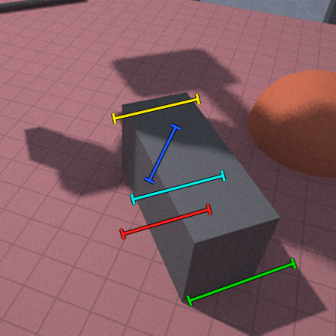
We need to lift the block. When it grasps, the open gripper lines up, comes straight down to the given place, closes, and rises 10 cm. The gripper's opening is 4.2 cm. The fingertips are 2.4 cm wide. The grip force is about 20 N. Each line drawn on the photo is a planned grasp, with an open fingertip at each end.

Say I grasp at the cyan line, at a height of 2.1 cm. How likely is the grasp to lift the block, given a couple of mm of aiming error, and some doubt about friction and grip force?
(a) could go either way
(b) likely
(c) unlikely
b
